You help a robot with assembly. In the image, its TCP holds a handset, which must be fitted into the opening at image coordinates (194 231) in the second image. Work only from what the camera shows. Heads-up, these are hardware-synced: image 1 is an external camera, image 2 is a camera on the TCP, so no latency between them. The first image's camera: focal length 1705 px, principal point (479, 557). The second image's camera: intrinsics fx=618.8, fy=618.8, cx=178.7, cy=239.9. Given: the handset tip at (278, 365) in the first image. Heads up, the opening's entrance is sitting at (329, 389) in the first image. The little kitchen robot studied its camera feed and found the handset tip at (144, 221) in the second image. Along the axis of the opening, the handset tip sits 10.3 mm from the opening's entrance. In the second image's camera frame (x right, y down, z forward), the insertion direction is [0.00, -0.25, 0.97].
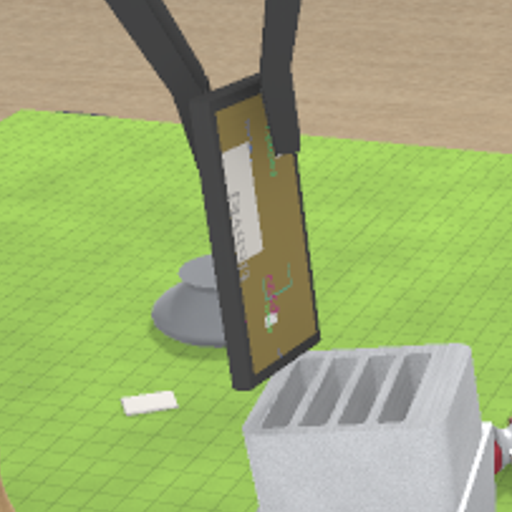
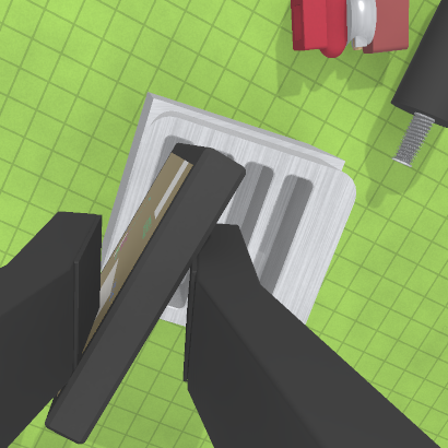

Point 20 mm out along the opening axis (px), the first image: (320, 339)
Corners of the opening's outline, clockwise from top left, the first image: (334, 356), (359, 355), (325, 425), (297, 426)
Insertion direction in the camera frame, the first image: [0.13, 0.85, 0.51]
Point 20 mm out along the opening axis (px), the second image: (196, 247)
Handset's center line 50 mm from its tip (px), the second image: (144, 248)
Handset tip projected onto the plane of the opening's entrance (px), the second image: (146, 214)
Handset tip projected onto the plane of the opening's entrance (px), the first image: (283, 391)
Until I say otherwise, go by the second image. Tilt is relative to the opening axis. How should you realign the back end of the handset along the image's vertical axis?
Tilt it down
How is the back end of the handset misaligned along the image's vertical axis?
Tilted up
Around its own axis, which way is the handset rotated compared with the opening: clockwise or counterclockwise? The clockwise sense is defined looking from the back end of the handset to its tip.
Clockwise
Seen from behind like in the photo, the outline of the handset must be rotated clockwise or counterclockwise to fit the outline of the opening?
counterclockwise
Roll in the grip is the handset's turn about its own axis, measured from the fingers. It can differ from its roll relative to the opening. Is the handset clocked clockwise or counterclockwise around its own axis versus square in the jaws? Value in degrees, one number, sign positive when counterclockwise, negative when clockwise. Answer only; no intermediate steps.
-26.3
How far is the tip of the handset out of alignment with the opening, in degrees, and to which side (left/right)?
3.3 degrees, left
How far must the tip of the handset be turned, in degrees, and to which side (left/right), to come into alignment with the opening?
3.3 degrees, right
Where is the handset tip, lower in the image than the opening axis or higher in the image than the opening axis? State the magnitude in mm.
Higher, 6.1 mm
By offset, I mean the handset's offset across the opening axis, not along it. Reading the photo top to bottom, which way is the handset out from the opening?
Toward the top
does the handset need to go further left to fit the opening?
no
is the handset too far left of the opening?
yes
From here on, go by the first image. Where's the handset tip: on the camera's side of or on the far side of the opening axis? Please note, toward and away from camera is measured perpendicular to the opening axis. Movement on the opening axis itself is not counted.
Far side
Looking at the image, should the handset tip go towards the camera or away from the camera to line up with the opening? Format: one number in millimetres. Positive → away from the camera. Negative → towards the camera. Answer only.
-6.3
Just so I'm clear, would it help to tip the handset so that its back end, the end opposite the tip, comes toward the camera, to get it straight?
Yes
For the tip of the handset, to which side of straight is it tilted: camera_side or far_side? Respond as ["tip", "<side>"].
["tip", "camera_side"]
